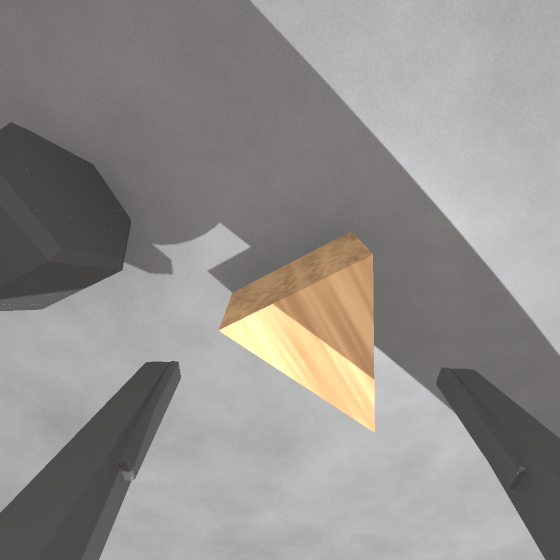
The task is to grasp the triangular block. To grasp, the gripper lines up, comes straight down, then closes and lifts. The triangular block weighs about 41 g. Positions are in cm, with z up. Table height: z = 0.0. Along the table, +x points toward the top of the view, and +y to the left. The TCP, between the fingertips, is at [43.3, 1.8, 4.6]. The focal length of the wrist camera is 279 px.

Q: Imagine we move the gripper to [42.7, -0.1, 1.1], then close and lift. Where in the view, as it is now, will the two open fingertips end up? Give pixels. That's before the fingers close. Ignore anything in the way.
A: [252, 323] and [437, 328]

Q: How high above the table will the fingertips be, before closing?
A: 1.1 cm

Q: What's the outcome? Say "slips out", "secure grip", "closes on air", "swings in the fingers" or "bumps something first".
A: bumps something first
